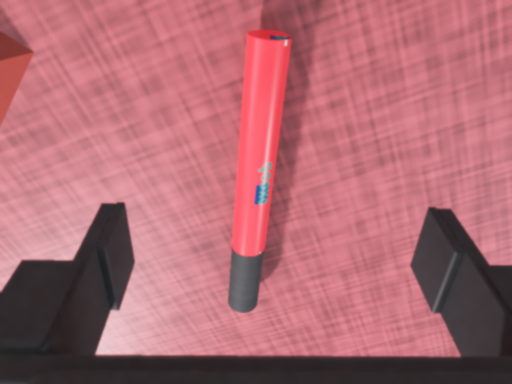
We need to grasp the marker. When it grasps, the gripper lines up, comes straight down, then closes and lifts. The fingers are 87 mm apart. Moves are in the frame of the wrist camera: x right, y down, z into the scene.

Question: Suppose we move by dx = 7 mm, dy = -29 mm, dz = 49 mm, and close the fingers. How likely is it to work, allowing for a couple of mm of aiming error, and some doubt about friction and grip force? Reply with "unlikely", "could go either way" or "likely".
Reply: could go either way

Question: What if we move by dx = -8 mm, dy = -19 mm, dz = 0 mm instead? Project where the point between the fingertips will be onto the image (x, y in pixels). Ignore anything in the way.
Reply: [249, 172]

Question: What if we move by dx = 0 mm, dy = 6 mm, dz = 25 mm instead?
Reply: [272, 245]

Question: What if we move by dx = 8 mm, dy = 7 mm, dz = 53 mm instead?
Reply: [287, 239]

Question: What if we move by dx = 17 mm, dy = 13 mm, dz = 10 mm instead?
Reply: [327, 271]

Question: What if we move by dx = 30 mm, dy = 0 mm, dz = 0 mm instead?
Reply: [375, 235]

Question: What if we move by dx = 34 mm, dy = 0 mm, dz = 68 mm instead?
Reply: [342, 220]
